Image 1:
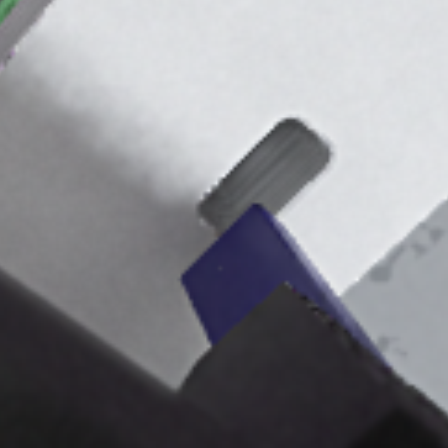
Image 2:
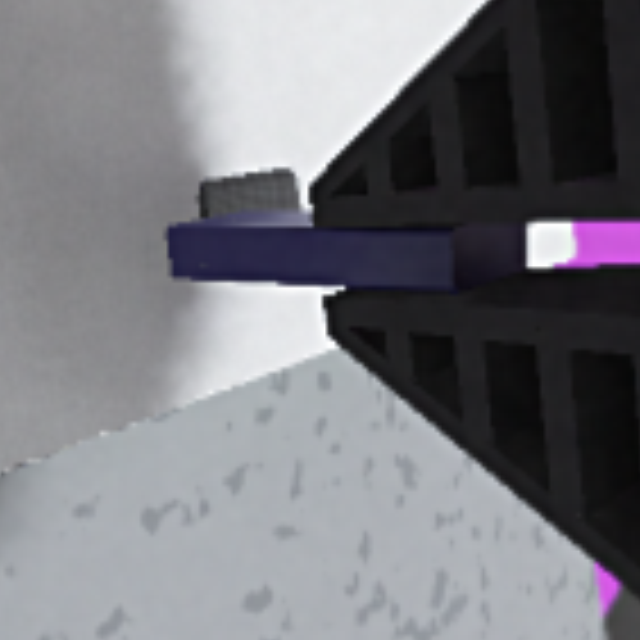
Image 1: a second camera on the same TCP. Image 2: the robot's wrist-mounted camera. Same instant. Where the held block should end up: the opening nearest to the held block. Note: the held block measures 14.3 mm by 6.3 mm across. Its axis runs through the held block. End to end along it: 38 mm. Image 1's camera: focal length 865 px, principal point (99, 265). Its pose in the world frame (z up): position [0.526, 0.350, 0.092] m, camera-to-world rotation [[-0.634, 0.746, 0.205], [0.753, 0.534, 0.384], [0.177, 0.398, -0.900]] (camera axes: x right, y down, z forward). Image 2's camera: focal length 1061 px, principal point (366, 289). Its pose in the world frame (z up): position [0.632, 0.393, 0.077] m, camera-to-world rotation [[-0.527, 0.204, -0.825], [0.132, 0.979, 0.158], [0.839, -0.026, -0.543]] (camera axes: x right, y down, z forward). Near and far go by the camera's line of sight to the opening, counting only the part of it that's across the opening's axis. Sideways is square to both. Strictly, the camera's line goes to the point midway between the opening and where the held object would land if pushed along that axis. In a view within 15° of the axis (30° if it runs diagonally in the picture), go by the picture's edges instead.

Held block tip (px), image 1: (231, 253)
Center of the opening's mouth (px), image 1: (265, 184)
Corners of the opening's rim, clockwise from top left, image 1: (290, 111), (339, 156), (242, 251), (192, 212)
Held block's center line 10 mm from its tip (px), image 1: (255, 293)
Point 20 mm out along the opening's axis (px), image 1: (315, 261)
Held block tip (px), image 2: (213, 243)
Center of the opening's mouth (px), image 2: (256, 209)
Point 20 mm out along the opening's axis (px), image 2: (380, 201)
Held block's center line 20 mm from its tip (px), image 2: (346, 246)
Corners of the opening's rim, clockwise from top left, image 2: (198, 181), (298, 164), (308, 234), (210, 259)
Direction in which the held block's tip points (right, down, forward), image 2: [-0.79, -0.04, 0.61]
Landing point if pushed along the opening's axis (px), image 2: (204, 244)
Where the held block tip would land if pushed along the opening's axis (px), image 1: (229, 247)
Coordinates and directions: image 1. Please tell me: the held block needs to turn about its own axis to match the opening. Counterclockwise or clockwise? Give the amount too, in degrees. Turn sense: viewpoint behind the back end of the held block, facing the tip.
Counterclockwise, 1°
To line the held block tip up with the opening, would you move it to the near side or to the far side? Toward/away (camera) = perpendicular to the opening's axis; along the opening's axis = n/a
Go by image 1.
Near side
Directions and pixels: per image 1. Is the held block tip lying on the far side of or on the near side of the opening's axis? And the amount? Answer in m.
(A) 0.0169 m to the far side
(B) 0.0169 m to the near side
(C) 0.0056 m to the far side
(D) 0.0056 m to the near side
C
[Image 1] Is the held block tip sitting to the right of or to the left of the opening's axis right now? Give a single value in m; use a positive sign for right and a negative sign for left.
-0.0079
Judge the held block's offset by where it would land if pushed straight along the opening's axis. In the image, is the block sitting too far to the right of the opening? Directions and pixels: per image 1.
No
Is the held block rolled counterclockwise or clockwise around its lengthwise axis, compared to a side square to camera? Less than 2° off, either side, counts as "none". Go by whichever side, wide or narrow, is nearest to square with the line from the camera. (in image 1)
Counterclockwise
